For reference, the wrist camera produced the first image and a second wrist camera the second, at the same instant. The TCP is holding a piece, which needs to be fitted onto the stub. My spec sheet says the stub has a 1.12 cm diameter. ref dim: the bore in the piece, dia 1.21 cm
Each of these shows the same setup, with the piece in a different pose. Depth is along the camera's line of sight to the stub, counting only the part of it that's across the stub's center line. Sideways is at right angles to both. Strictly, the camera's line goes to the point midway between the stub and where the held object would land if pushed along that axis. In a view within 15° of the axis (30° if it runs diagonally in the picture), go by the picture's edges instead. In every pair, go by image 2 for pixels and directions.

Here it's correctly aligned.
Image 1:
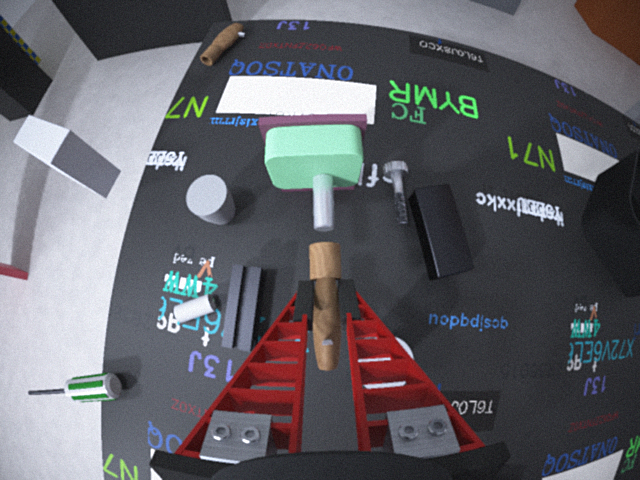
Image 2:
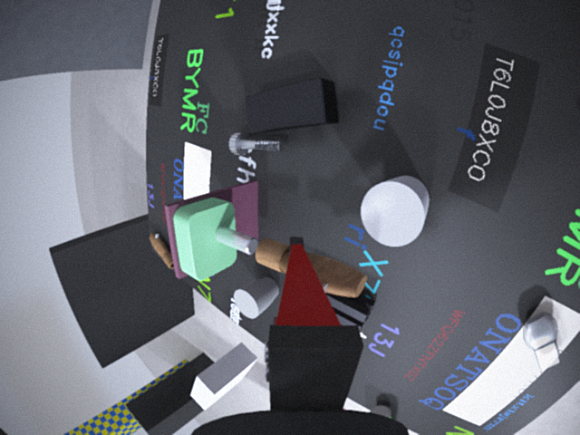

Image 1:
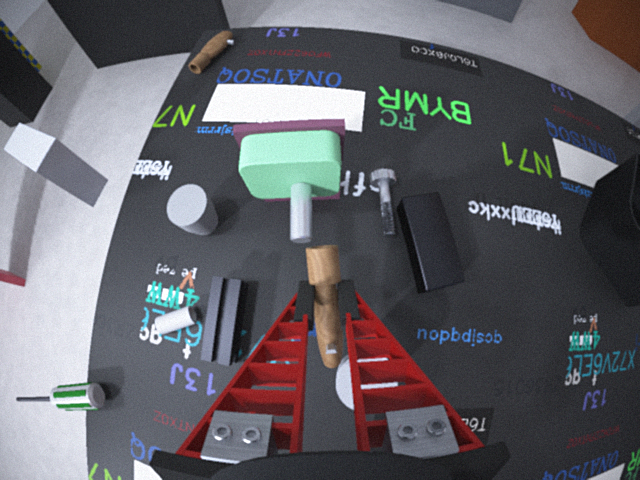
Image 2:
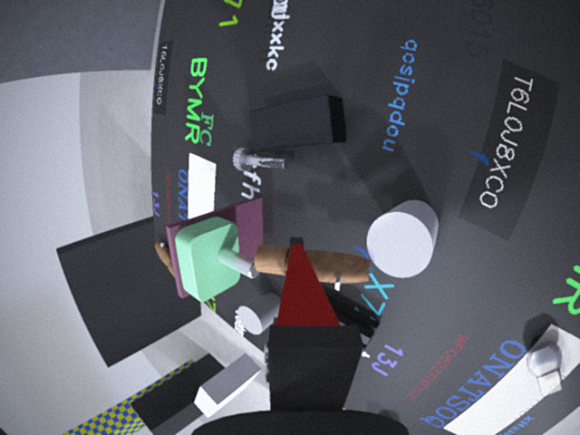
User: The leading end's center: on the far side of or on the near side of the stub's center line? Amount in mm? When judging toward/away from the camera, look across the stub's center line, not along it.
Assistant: Near side, 6.5 mm
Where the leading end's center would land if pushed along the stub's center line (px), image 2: (255, 255)
